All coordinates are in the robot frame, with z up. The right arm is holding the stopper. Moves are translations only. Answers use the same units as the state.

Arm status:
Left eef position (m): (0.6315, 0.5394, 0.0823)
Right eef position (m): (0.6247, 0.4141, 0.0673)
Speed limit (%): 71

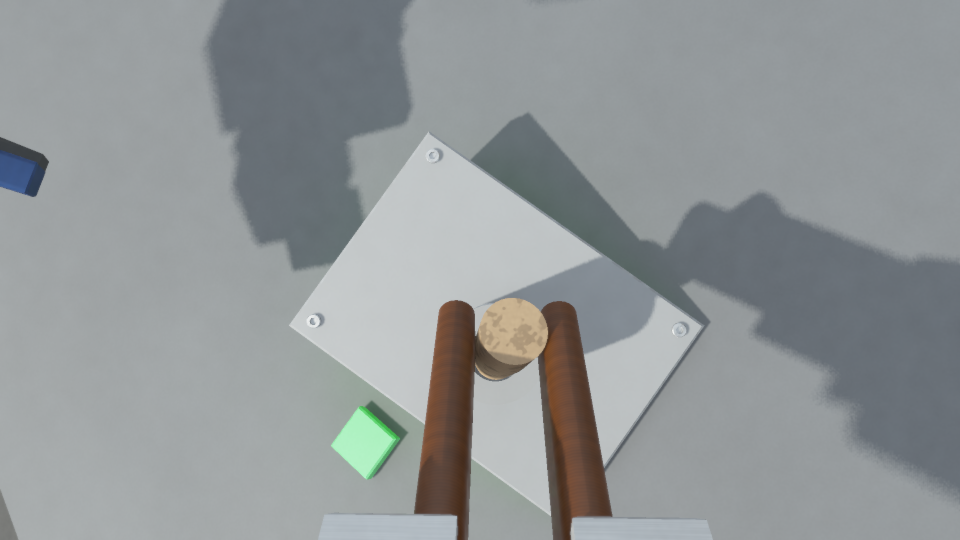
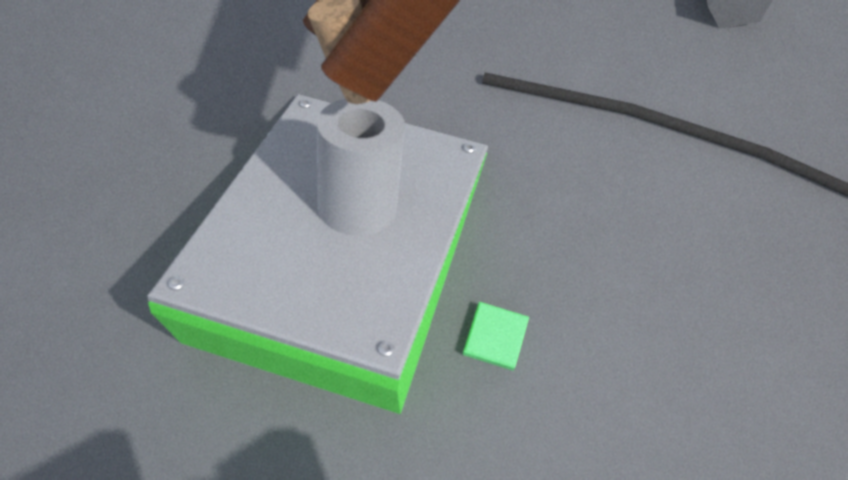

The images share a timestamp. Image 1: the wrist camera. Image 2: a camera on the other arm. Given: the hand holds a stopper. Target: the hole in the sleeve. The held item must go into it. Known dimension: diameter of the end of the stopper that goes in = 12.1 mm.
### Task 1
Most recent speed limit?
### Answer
71%
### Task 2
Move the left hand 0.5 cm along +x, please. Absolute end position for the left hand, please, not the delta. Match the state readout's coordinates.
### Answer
(0.6365, 0.5394, 0.0823)
